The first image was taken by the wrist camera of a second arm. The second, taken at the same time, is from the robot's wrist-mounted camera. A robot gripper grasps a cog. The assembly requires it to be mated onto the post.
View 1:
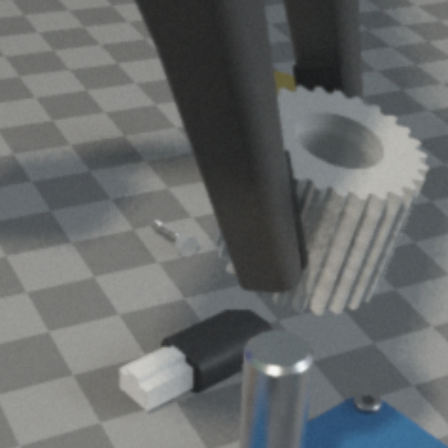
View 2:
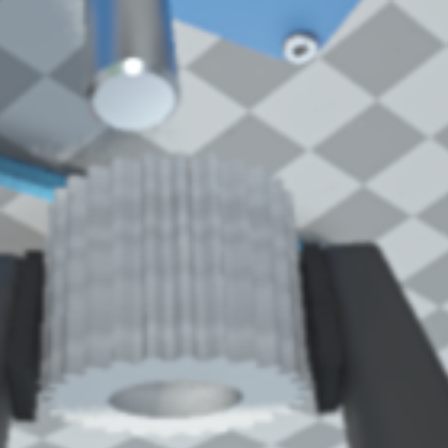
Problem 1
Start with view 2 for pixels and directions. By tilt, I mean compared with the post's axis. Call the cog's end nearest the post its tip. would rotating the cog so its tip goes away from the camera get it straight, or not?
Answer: yes
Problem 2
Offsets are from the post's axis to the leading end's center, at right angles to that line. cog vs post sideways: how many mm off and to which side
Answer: 3.4 mm, right
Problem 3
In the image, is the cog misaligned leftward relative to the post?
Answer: No
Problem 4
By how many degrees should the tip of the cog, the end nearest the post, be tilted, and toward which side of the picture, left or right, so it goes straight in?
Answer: 3° to the left
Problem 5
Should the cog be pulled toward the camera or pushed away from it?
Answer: pulled
